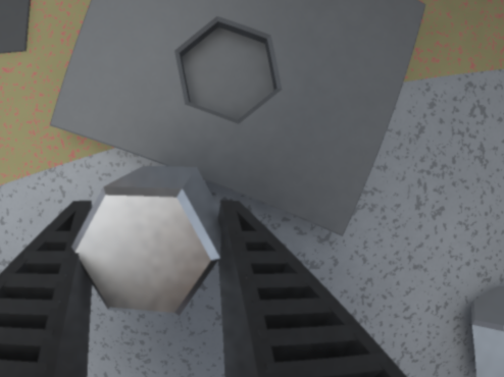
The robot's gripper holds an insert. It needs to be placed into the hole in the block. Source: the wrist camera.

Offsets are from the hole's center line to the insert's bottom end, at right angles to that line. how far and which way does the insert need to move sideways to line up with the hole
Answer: 13.4 mm right
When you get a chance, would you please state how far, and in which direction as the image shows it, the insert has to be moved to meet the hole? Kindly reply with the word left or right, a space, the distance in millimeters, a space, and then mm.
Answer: right 13.4 mm
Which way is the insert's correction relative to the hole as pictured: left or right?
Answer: Right
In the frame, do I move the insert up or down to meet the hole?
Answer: up
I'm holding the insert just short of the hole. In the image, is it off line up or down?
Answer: down
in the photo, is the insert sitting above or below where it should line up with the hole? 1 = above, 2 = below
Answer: 2
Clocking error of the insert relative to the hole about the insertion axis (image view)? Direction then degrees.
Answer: CCW 19 deg
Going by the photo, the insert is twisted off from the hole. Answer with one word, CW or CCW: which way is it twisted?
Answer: CCW
